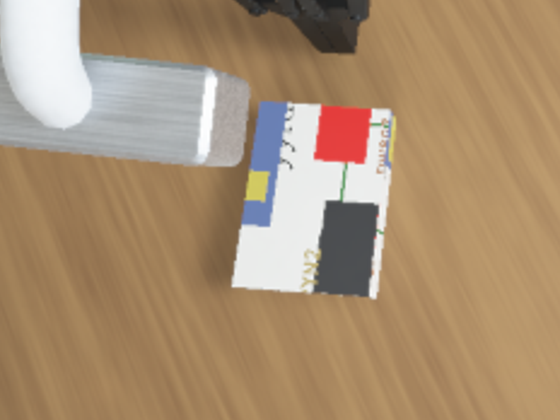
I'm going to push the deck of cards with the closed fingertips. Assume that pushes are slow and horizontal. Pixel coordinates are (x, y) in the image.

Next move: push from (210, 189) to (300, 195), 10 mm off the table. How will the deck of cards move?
It slides along with almost no turn.
